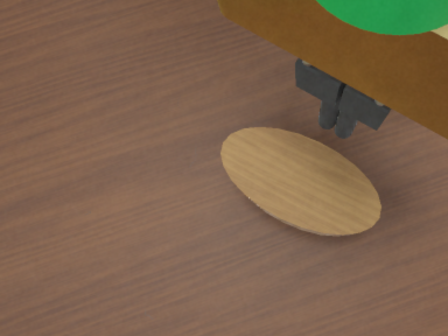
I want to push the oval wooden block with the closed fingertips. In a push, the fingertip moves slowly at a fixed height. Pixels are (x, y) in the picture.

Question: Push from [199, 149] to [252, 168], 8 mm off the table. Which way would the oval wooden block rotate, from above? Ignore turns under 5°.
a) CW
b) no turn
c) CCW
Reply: b
